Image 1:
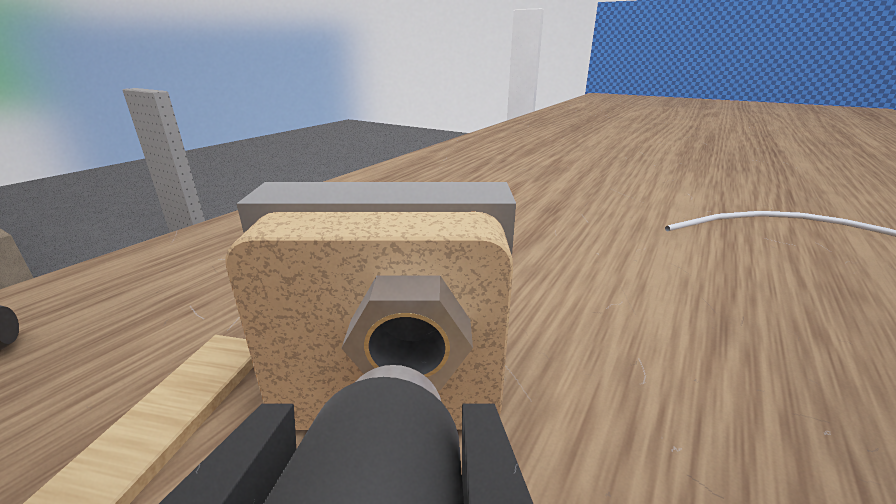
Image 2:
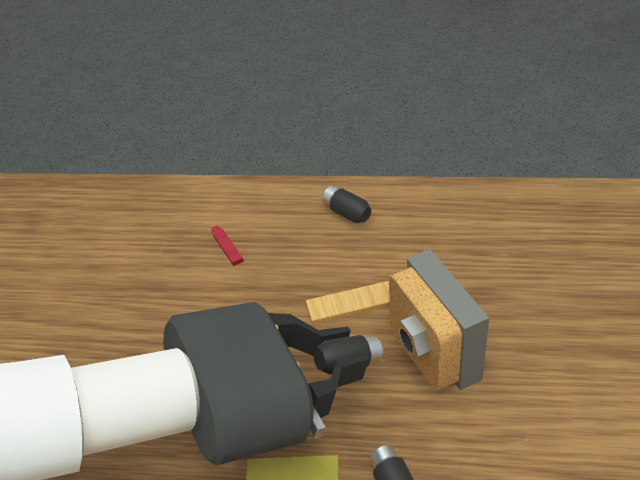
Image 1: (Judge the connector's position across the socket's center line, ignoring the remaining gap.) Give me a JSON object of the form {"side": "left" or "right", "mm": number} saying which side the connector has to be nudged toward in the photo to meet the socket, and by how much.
{"side": "right", "mm": 0.9}
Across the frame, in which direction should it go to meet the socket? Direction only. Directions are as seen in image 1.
right
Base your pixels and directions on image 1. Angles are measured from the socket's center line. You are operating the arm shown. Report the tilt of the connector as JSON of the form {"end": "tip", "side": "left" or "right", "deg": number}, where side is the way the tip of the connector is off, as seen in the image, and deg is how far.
{"end": "tip", "side": "right", "deg": 3}
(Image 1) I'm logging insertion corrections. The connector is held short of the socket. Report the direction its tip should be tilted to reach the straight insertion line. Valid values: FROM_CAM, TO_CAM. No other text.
TO_CAM
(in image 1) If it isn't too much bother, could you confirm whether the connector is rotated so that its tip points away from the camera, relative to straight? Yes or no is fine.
Yes
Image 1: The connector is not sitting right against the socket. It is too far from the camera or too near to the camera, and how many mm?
Too near to the camera, by 5.1 mm.
